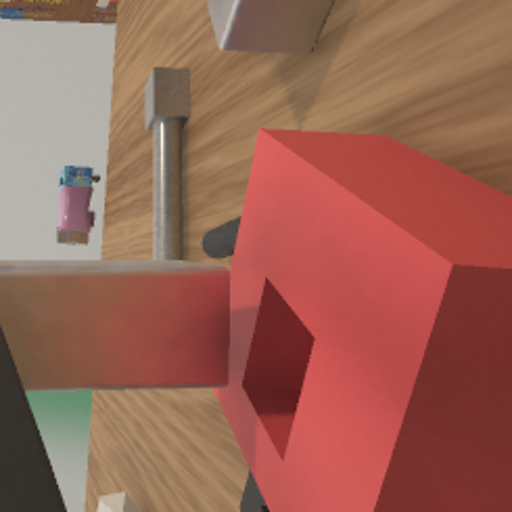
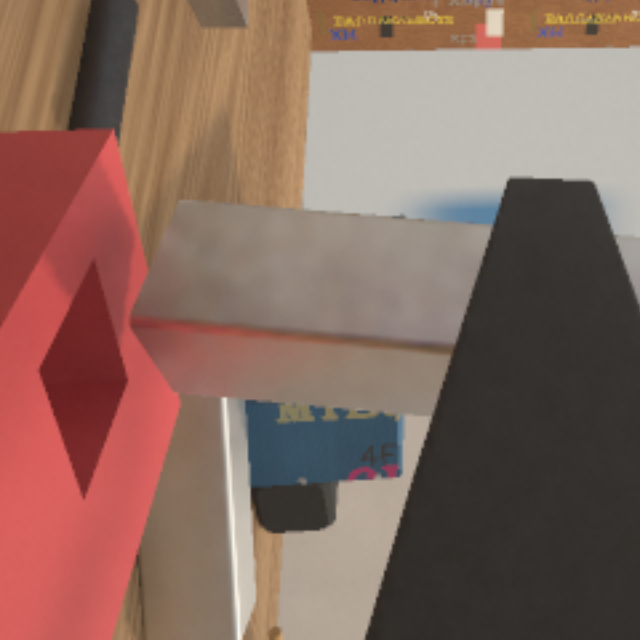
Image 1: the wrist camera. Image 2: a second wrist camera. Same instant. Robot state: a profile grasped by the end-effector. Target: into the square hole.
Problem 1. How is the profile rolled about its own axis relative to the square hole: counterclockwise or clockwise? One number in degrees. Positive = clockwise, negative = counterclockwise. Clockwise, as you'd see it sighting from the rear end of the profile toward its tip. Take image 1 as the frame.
-20
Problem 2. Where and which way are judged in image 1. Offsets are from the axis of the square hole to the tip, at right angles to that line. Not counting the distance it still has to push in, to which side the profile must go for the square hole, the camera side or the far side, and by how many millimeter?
To the camera side, 13.1 mm.
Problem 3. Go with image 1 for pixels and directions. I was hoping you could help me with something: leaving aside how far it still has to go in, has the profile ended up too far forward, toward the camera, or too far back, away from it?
back
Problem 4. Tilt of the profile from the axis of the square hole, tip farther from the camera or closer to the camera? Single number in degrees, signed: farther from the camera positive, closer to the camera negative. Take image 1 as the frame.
11
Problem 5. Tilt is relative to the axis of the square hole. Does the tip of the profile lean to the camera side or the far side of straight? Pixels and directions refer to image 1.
It leans to the far side, by 11°.
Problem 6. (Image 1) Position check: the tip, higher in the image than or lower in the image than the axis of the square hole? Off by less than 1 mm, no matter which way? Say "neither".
Higher
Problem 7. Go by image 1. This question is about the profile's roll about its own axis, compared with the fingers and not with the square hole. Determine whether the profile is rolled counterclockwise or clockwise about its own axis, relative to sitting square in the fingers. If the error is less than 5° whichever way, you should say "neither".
Counterclockwise
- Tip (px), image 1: [200, 319]
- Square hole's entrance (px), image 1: [274, 364]
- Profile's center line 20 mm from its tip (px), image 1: [90, 321]
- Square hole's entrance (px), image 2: [88, 376]
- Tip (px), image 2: [178, 297]
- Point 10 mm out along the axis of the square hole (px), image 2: [173, 371]
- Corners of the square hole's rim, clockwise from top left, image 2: [93, 257], [128, 380], [83, 501], [38, 370]
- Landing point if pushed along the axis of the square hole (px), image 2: [119, 299]
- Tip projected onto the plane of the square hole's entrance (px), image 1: [245, 323]
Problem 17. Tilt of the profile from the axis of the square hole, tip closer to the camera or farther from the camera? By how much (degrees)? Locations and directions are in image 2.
9° farther
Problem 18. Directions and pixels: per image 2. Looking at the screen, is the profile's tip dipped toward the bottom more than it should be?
No
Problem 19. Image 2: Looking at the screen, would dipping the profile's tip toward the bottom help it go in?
Yes
